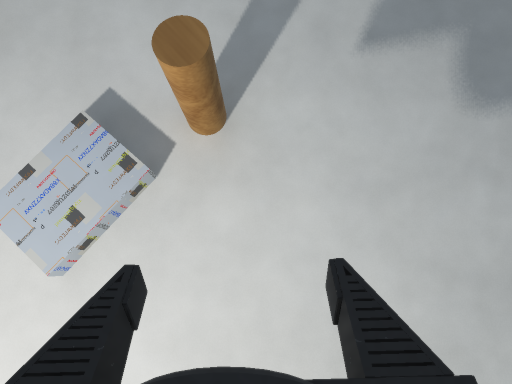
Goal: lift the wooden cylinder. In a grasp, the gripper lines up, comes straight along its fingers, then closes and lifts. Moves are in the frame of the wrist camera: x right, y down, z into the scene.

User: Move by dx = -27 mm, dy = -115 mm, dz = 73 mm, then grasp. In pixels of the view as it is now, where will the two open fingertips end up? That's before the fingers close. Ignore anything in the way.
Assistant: (134, 50) and (255, 46)

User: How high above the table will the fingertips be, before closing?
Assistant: 74 mm

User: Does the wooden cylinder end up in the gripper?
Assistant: Yes

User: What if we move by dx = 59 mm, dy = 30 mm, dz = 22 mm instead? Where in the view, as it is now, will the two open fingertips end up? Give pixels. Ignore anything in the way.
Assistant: (292, 334) and (451, 330)

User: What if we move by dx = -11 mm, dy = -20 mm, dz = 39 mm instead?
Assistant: (146, 218) and (289, 213)

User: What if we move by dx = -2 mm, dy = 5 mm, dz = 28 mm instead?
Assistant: (157, 275) and (310, 271)

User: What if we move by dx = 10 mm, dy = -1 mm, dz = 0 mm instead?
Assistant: (170, 275) and (353, 269)

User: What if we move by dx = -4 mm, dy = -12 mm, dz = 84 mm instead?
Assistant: (179, 226) and (294, 222)

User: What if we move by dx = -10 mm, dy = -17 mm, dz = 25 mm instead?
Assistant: (138, 227) and (293, 223)

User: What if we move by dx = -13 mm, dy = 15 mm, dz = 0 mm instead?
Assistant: (110, 316) and (293, 311)
